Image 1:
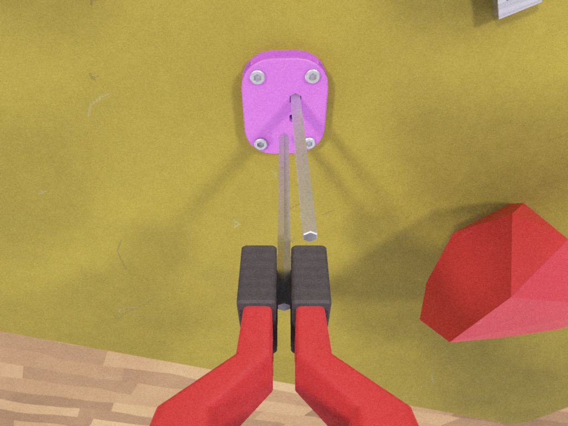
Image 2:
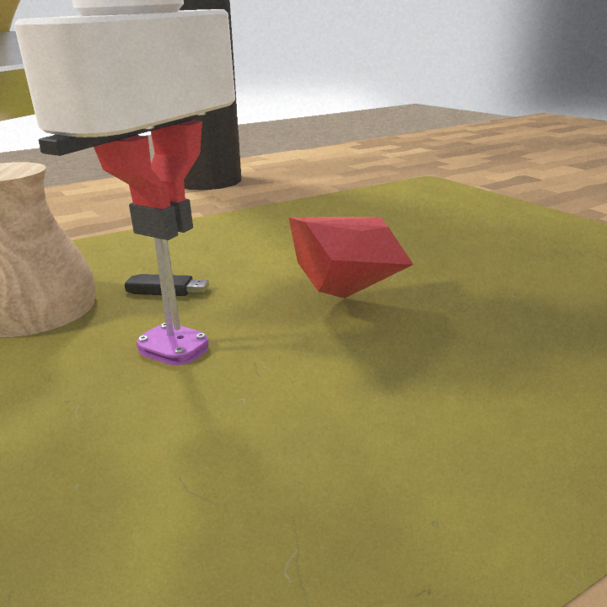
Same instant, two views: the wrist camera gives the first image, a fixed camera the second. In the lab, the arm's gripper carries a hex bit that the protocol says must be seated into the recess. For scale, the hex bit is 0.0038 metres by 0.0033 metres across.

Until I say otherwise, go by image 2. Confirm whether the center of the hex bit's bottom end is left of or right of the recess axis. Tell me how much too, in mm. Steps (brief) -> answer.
Tip at (177, 329), recess at (180, 337)
Gap along the axis ≈ 7.6 mm
Pushed straight in, it lands at (178, 341)
Its miss has a component of 2.2 px left
Scale that way ≈ 1.87 px/mm
Offset = 2.2 / 1.87 = 1.2 mm
Answer: left, 1.2 mm

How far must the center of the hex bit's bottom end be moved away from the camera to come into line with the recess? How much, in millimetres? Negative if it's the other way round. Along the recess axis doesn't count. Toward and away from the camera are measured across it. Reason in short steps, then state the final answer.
Image 2: tip at (177, 329), recess at (180, 337)
Image 1: tip at (284, 136), recess at (294, 118)
Let g be the gap along the axis, d the offset away from image 2's camera, and s the offset to the right in image 2
s ≈ -1.2 mm
In image 2 it looks 4.6 mm out along the axis: 0.88 g + 0.47 d = 4.6
In image 1 it looks 5.7 mm out along the axis: 0.54 g - 0.52 d + 0.66 s = 5.7
Solving: g = 7.7 mm, d = -4.5 mm
Answer: 4.5

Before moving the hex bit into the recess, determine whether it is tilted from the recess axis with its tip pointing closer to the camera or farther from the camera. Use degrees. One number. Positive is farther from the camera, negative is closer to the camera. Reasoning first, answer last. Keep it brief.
If it were straight, the hex bit would be seen about 63° from end-on
It's seen about 61° from end-on
Its rear end leans 63 - 61 = 2° closer to the camera, so its tip points farther from the camera
Answer: 2
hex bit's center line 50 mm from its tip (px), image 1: (284, 252)
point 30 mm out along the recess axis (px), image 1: (300, 173)
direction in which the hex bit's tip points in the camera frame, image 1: [0.00, -0.72, 0.70]
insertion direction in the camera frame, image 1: [-0.04, -0.71, 0.70]
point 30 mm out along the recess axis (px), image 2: (174, 287)
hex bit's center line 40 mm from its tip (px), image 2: (166, 260)
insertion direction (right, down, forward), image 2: [0.02, 0.90, 0.43]
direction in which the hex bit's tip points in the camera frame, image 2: [0.03, 0.89, 0.46]
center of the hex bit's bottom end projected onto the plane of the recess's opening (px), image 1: (283, 124)
